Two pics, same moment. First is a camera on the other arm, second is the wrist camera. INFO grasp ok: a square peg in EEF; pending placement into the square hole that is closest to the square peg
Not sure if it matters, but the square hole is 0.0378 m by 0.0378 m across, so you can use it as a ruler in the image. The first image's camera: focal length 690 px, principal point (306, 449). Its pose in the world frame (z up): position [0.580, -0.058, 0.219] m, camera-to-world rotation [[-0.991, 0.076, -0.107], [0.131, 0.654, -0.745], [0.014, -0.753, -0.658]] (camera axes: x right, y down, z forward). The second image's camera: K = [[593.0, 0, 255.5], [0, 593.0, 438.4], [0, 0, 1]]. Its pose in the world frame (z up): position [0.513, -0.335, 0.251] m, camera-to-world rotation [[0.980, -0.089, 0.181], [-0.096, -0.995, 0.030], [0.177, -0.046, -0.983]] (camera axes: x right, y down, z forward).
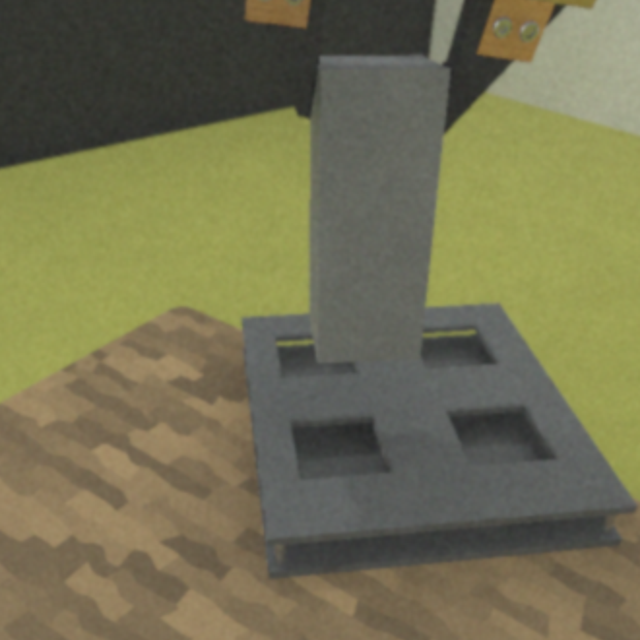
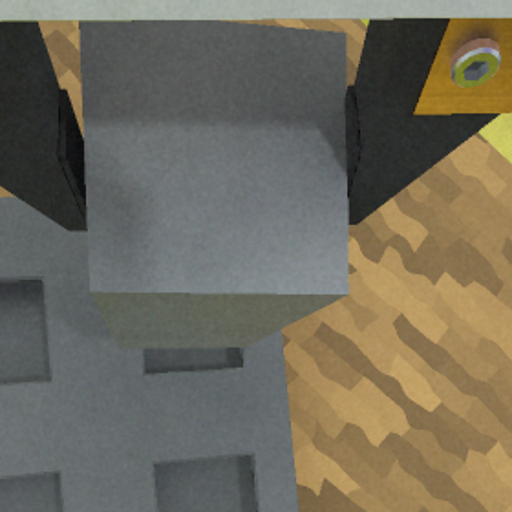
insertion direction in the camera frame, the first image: [-0.01, 0.75, 0.66]
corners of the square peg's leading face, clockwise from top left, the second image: (113, 217), (241, 221), (244, 347), (118, 348)
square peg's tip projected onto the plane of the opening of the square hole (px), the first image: (353, 441)
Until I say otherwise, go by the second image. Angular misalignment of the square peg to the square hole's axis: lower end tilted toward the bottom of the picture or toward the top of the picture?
up
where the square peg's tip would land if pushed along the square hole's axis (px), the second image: (173, 325)
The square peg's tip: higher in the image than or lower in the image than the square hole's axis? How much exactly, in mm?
1.9 mm lower
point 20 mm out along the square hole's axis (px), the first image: (341, 408)
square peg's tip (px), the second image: (180, 284)
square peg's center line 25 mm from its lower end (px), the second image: (186, 265)
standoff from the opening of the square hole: 52.3 mm
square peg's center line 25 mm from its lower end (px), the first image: (365, 276)
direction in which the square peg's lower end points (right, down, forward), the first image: [0.00, 0.82, 0.57]
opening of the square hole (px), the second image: (190, 321)
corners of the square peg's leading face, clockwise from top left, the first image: (309, 320), (400, 317), (420, 359), (317, 363)
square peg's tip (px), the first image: (361, 338)
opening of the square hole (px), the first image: (338, 444)
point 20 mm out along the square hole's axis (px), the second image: (194, 307)
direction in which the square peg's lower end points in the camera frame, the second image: [-0.19, -0.07, 0.98]
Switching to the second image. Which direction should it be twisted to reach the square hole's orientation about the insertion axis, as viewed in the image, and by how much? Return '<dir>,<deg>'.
counterclockwise,3
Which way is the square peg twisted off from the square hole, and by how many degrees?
Clockwise, 3°
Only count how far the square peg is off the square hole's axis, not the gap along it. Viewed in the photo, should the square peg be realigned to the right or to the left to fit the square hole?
Right
